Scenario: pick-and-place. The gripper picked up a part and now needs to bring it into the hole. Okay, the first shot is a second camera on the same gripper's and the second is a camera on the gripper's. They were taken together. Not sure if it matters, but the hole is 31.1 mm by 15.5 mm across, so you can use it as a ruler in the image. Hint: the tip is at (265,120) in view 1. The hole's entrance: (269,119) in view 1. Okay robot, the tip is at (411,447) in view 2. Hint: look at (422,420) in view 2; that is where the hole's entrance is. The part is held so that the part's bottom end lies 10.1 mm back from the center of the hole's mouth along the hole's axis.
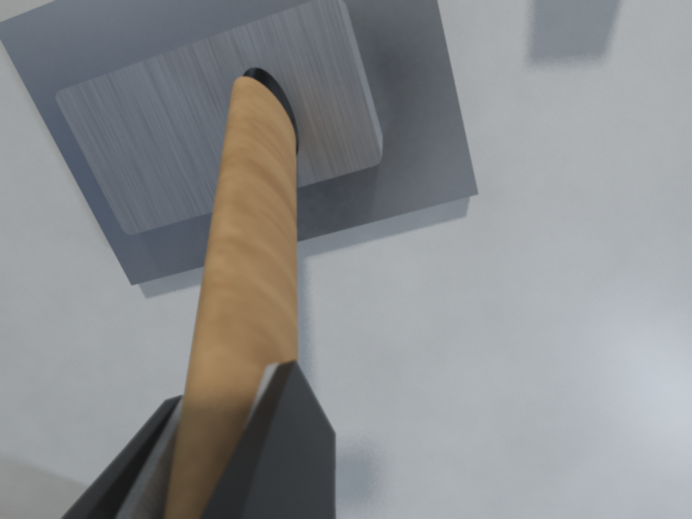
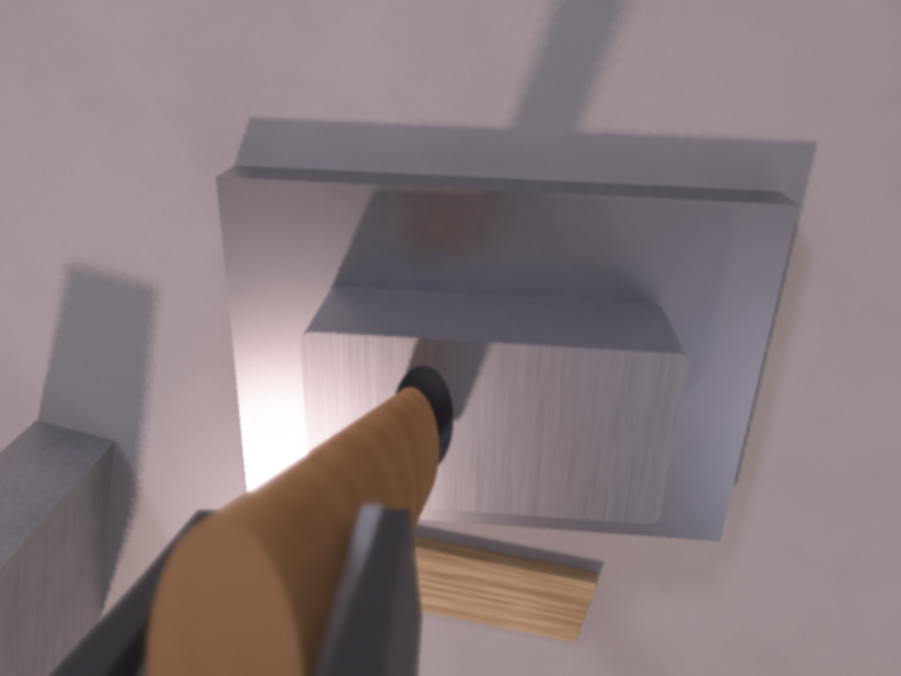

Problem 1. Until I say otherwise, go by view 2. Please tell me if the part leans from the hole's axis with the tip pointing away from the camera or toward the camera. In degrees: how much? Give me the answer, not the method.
Away, 23.0°
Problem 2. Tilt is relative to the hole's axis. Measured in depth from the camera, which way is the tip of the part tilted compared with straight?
Away from the camera
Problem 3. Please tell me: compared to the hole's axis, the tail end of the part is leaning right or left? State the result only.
Left
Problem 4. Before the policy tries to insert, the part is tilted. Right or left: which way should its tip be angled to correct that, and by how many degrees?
Left, 5.1 degrees
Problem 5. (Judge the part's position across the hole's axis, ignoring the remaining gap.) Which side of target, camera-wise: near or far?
Far.
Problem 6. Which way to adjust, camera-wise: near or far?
Near.
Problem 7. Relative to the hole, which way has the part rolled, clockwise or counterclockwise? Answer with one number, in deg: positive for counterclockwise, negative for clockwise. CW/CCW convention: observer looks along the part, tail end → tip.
5.5
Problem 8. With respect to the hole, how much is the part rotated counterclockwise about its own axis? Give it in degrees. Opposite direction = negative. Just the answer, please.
5.5
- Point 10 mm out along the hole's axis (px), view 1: (262,125)
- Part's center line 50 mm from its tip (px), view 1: (257,243)
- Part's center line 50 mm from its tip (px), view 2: (373,497)
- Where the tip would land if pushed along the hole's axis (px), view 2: (416,424)
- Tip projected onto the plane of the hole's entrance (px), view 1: (272,114)
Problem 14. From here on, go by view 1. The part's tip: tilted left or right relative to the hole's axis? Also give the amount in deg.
Left, 8.1°
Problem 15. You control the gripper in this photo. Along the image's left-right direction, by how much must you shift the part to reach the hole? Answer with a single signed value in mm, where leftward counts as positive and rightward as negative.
+1 mm
